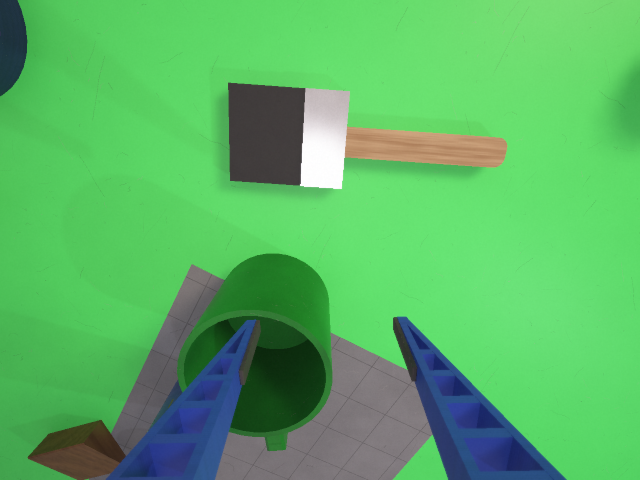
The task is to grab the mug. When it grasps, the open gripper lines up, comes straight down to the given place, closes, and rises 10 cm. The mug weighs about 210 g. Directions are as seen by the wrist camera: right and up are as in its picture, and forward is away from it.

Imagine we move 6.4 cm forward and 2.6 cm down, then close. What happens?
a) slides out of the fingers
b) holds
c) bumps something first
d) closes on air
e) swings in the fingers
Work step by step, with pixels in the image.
Open fingertips: (278, 340) and (370, 338)
Their height above the table: 4.1 cm
Way in: clear.
The fingers overlap it by 3.8 cm from their tips.
Width at the pads: 0.3 cm
Once gripped, the pads press on it about 5° from head-on.
Weight: about 210 g
Center of mass: (269, 336), 3.9 cm horizontally from the middle of where it's gripped
The pads can hold that.
Answer: b
